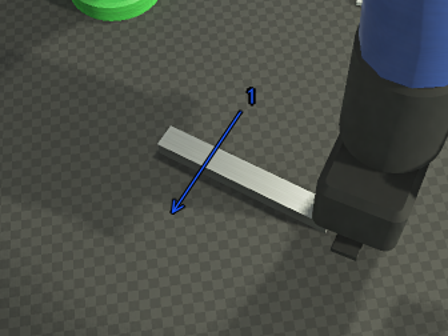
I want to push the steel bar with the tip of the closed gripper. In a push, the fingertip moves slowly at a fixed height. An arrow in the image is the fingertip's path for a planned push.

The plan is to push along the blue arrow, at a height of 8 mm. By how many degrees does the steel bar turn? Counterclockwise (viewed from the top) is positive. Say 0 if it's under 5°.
45
